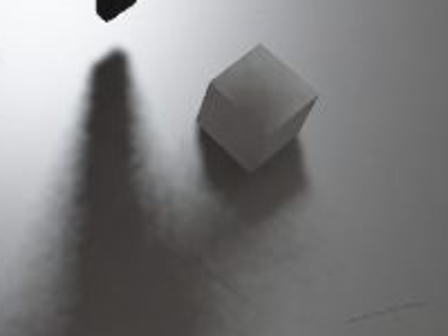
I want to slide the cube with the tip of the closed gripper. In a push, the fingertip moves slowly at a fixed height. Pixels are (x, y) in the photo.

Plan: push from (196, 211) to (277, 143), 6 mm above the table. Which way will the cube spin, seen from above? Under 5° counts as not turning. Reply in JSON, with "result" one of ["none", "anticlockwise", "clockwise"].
{"result": "anticlockwise"}
